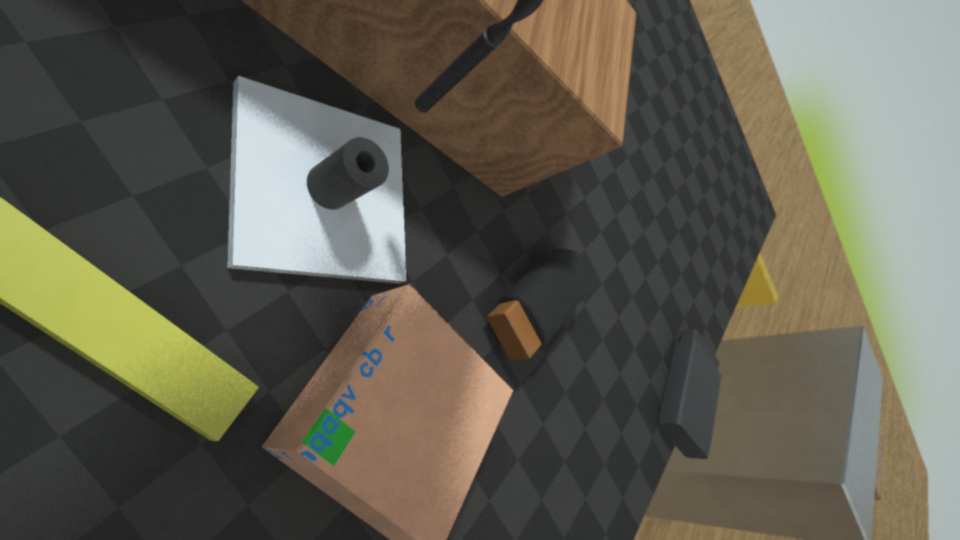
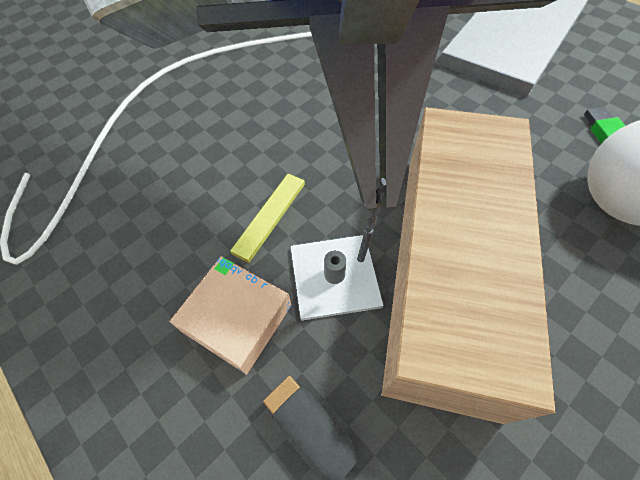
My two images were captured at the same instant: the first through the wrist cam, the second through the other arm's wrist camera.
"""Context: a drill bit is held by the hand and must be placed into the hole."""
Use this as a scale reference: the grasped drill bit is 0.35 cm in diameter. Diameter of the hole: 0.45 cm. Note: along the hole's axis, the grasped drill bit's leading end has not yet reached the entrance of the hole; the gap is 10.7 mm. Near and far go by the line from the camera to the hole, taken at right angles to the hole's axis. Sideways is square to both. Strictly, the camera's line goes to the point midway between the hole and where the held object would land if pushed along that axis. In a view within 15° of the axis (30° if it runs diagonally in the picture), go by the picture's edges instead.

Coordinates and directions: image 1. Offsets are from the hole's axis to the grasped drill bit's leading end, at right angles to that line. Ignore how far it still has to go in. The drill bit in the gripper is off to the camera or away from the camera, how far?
Away from the camera, 12.1 mm.

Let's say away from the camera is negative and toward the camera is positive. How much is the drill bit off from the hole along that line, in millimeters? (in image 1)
-12.1 mm

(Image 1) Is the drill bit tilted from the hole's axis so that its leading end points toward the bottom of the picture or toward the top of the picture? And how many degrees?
6 degrees down

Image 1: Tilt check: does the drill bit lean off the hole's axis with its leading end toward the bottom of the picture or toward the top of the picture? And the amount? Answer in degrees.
6 degrees down
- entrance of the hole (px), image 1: (366, 162)
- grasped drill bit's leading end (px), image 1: (420, 106)
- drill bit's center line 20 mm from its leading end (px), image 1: (480, 49)
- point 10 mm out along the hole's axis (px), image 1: (393, 145)
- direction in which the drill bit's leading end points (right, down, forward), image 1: [-0.63, 0.30, 0.72]
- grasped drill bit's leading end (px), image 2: (360, 259)
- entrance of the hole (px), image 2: (335, 260)
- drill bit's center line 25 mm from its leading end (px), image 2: (370, 227)
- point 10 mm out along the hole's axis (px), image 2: (335, 250)
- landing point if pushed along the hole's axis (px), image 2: (359, 269)
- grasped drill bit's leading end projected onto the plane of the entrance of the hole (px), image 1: (392, 126)
